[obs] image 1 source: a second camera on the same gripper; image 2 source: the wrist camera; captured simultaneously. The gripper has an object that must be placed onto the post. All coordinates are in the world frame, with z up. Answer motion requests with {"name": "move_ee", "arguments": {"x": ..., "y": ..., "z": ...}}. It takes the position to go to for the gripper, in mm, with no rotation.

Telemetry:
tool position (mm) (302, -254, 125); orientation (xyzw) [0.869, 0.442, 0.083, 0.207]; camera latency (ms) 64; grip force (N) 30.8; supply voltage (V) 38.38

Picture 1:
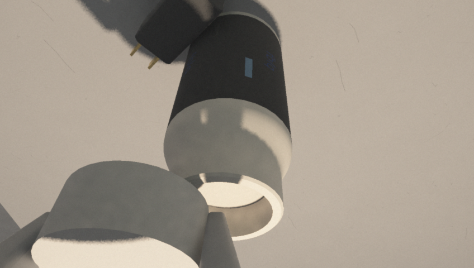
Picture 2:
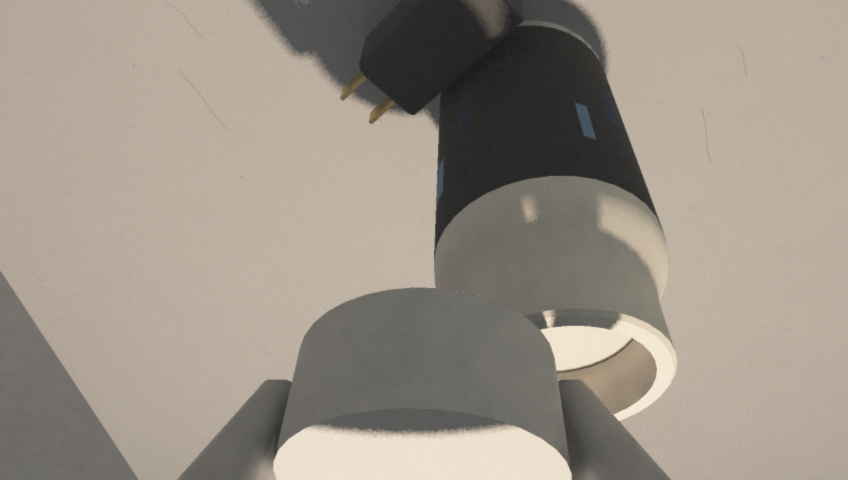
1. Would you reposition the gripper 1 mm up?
{"name": "move_ee", "arguments": {"x": 302, "y": -254, "z": 126}}
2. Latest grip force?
30.8 N
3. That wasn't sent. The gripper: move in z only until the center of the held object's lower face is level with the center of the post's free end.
{"name": "move_ee", "arguments": {"x": 302, "y": -254, "z": 120}}
